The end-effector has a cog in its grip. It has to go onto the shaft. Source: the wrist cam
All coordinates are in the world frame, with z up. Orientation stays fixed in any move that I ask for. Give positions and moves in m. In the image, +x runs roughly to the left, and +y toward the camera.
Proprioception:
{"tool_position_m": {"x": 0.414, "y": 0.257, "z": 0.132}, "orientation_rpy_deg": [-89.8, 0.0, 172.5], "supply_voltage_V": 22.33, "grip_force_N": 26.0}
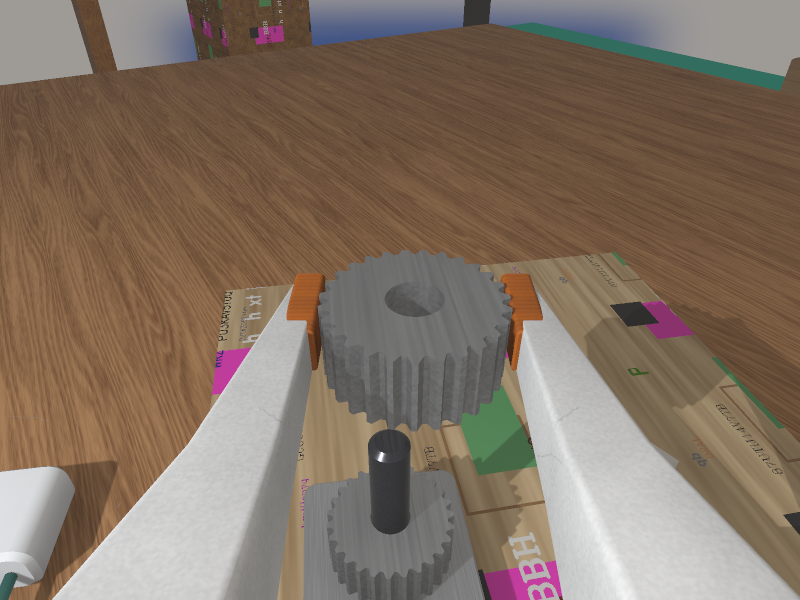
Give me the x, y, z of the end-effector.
{"x": 0.414, "y": 0.257, "z": 0.132}

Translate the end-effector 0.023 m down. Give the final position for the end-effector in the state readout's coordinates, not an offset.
{"x": 0.414, "y": 0.257, "z": 0.109}

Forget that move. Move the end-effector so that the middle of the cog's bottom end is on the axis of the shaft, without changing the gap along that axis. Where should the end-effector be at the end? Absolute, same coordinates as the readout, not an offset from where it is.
{"x": 0.420, "y": 0.246, "z": 0.132}
